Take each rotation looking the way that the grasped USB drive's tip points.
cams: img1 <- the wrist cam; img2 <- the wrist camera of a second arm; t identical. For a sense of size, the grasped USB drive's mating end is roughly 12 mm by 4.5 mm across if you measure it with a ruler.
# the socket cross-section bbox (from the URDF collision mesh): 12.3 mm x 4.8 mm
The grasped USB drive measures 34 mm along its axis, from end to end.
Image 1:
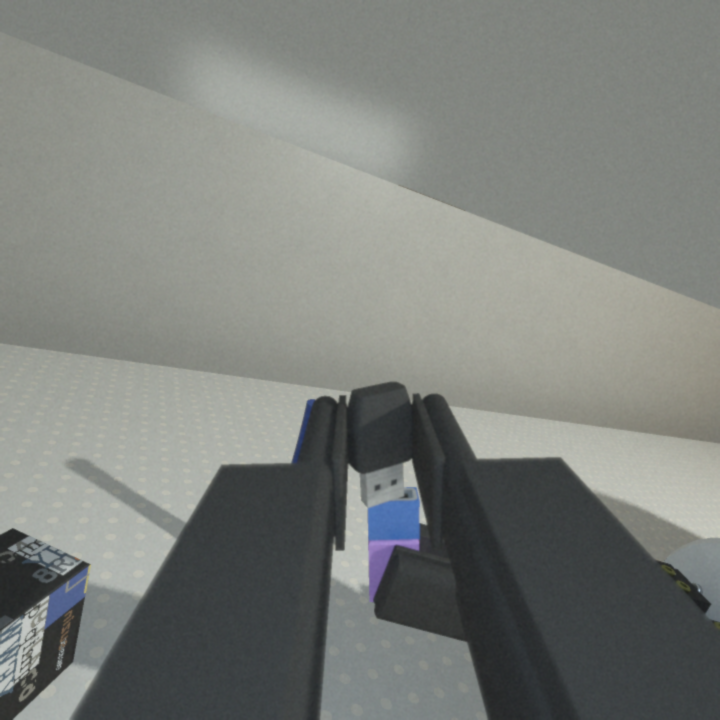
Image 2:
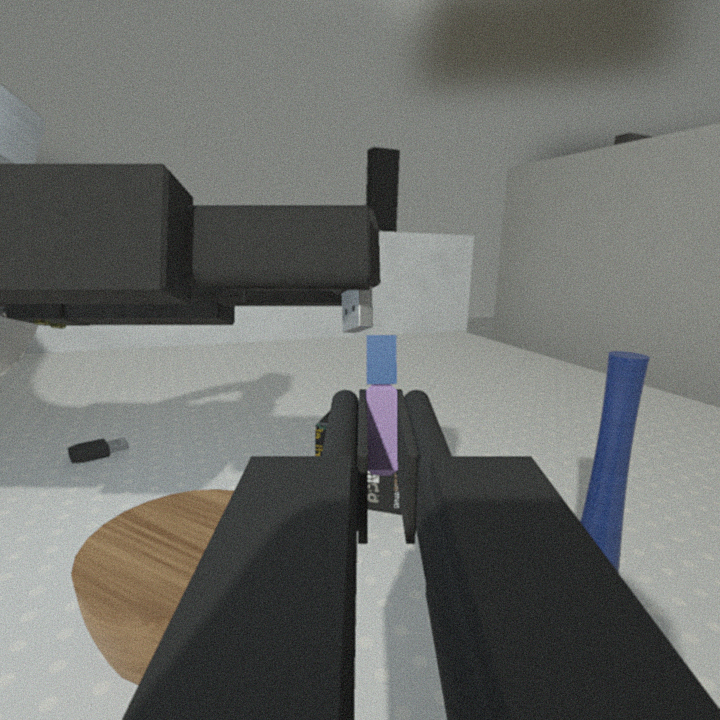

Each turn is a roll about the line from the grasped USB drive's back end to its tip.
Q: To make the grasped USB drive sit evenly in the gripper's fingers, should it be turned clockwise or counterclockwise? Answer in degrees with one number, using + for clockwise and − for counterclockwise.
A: 26
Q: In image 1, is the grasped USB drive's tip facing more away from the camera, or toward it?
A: Away
